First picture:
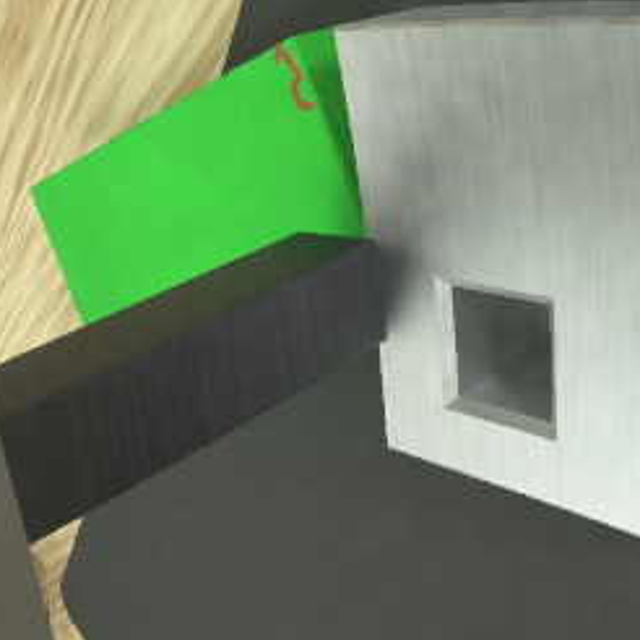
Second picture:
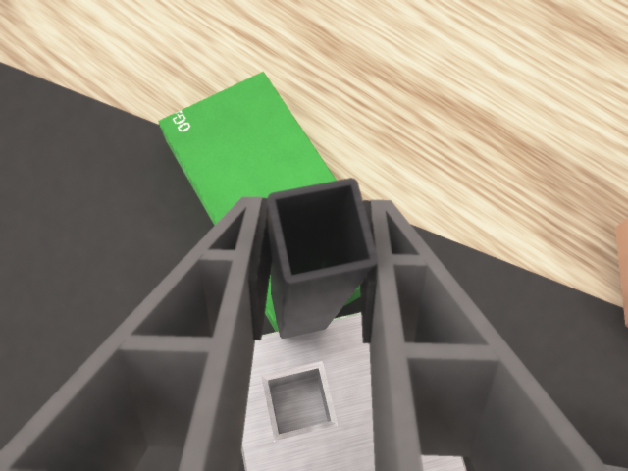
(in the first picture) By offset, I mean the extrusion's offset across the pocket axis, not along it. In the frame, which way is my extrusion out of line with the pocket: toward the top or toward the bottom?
top

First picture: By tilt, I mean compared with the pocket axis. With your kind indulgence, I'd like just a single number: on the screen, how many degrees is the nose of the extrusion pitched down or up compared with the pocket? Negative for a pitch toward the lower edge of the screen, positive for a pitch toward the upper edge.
+2.0°

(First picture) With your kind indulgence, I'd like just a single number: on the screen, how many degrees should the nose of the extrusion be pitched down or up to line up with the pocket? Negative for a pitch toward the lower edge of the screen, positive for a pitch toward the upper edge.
-2.0°

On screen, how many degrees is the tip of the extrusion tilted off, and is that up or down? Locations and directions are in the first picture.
2.0°, up

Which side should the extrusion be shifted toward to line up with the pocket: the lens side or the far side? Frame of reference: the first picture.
the lens side

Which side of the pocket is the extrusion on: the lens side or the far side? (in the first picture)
the far side

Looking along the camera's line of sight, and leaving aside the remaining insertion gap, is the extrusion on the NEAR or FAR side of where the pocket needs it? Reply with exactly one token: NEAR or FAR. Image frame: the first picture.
FAR

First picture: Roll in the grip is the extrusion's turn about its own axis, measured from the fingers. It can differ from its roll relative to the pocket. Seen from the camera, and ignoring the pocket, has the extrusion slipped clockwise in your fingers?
No

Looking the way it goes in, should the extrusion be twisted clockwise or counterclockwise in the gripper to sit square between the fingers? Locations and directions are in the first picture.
It should be twisted clockwise in the gripper.

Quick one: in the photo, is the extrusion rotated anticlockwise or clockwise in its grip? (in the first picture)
It's rotated anticlockwise in its grip.

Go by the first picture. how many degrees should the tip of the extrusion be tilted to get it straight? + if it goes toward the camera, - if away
+5.6°
